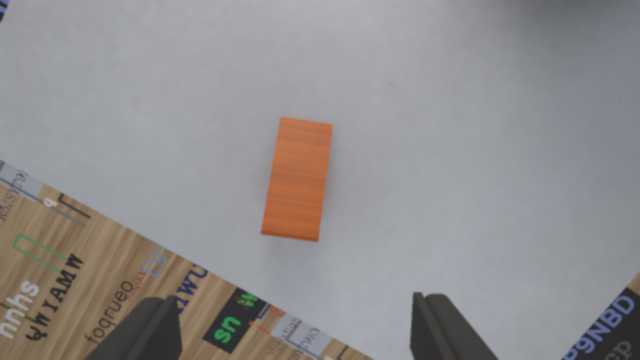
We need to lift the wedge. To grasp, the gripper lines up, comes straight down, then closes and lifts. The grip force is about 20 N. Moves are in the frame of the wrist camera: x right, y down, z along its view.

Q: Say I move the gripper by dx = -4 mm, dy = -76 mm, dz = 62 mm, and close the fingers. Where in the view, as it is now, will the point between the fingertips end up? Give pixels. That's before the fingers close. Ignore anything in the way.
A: (295, 82)

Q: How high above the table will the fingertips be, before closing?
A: 18 mm

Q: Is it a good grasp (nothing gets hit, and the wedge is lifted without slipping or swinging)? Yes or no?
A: No

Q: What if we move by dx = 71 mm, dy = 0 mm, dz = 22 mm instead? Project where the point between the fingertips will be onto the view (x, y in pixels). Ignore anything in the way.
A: (531, 295)
